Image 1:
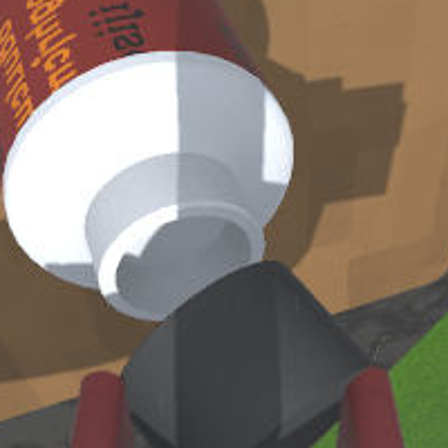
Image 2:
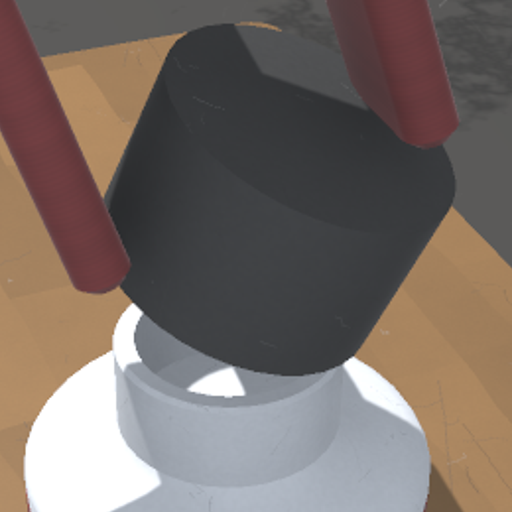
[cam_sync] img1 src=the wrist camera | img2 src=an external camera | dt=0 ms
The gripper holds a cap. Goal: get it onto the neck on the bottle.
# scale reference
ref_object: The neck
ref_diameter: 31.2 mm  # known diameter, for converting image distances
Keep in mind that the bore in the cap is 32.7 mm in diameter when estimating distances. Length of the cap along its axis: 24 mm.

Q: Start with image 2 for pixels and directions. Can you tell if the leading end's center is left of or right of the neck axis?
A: right
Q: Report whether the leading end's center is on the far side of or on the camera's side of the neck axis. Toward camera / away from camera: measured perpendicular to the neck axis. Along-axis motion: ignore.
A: camera's side
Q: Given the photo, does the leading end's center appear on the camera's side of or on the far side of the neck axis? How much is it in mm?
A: camera's side, 3.5 mm
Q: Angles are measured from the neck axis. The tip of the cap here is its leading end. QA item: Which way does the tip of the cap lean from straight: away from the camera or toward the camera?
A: The tip leans 4° away from the camera.
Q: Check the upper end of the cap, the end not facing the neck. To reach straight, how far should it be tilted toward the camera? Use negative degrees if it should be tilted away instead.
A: -4°
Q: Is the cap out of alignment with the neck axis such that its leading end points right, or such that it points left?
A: left
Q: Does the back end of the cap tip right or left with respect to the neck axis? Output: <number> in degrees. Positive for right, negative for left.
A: 22
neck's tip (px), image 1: (184, 267)
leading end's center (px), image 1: (204, 336)
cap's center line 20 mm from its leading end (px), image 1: (277, 425)
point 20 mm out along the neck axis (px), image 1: (217, 355)
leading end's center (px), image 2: (236, 268)
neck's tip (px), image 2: (229, 335)
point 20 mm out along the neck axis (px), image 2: (230, 209)
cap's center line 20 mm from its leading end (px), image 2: (301, 147)
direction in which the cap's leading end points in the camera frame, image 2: [-0.41, 0.66, 0.62]
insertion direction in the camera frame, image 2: [-0.03, 0.77, 0.64]
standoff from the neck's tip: 13.4 mm
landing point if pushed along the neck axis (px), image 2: (235, 351)
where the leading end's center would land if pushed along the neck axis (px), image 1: (183, 280)
